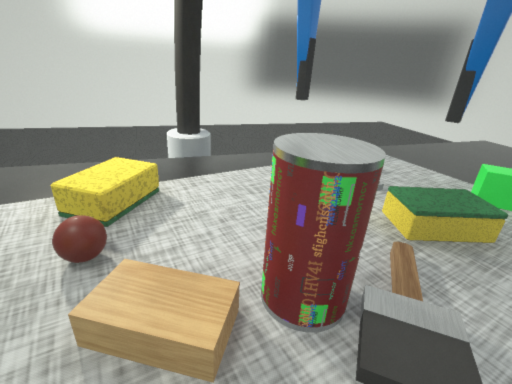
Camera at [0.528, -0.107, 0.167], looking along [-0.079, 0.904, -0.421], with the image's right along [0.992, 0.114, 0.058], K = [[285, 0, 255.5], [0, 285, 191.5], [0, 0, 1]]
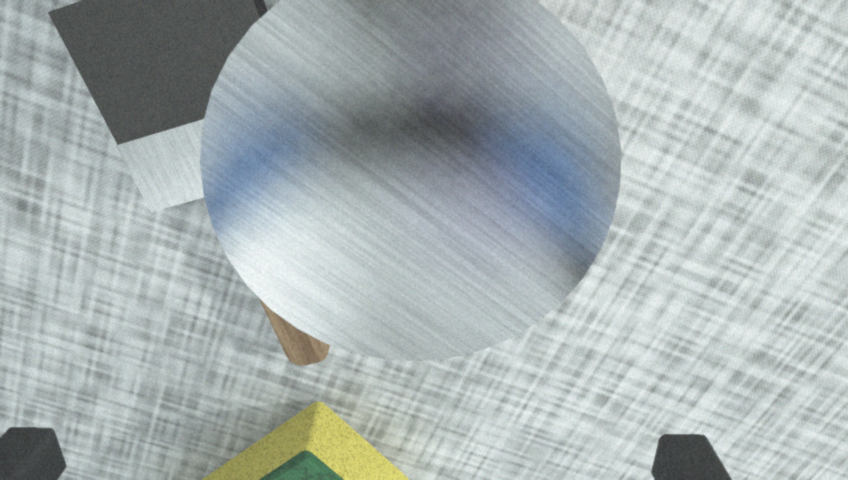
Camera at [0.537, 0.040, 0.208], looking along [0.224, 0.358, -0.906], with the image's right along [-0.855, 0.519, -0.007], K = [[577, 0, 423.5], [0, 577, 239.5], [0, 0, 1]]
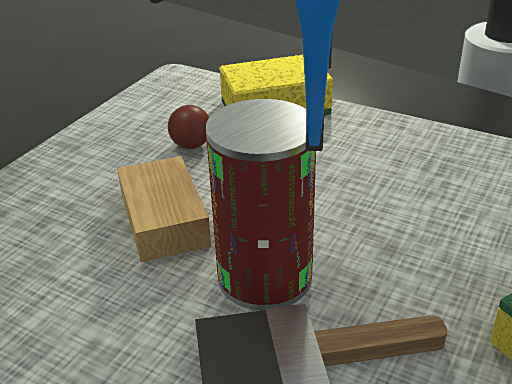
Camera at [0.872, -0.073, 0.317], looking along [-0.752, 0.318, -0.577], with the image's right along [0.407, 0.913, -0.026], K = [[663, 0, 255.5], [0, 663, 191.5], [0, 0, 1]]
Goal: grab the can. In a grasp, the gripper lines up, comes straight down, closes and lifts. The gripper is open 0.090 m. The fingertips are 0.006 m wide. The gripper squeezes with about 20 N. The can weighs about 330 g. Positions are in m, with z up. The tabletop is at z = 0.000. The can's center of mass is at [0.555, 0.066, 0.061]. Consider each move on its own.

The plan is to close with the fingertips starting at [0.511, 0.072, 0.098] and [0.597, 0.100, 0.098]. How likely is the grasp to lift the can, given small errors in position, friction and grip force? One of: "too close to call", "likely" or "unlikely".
too close to call

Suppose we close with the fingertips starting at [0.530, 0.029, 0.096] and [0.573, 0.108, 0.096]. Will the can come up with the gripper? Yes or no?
Yes

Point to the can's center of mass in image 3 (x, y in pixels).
[263, 206]
